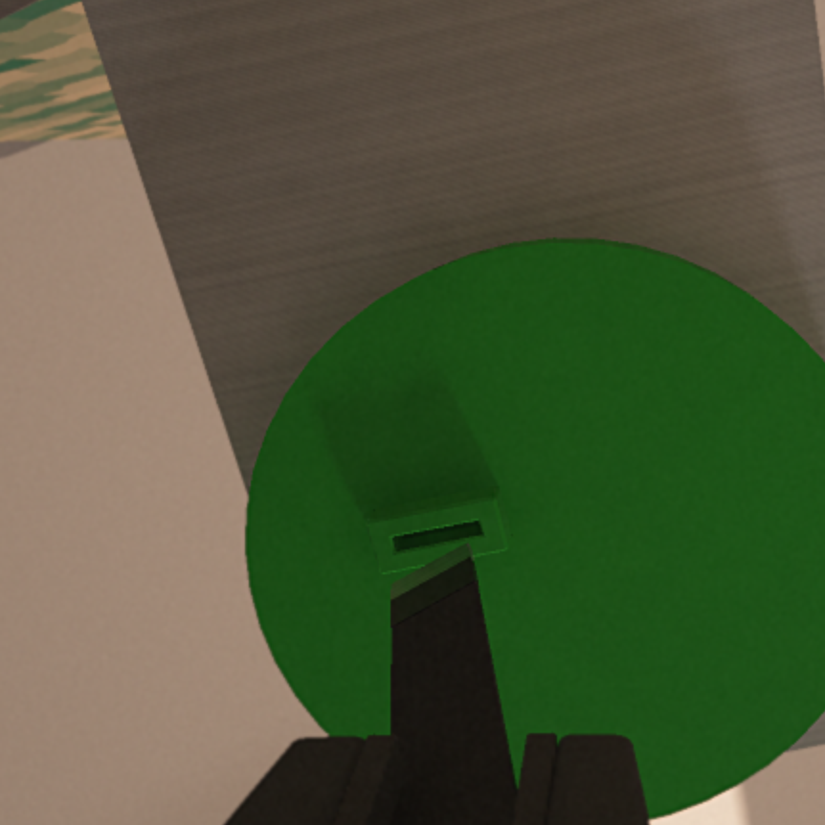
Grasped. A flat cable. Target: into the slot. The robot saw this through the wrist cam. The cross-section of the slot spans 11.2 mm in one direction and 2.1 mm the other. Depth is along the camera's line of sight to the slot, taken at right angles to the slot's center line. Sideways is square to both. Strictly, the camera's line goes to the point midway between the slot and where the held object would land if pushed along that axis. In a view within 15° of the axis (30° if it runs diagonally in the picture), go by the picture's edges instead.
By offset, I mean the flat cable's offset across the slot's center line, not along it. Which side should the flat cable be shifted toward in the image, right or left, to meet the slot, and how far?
Left, 1 mm

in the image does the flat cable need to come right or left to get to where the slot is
left

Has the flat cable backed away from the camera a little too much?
Yes

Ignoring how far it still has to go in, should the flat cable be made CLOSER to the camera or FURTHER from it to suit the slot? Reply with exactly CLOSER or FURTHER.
CLOSER

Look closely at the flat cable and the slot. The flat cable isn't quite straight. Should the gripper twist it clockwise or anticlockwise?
clockwise

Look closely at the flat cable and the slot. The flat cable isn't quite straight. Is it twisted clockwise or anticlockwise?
anticlockwise

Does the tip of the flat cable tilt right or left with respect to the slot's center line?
Left

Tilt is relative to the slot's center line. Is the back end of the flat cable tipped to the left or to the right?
right

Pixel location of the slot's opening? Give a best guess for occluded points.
[436, 536]

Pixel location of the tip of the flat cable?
[431, 566]

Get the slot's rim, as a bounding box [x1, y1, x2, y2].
[391, 521, 482, 552]

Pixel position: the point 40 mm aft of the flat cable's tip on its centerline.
[451, 800]

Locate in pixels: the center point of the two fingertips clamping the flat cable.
[465, 757]

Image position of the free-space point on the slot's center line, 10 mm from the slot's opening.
[419, 572]

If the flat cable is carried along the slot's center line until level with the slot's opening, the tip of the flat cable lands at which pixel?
[439, 550]
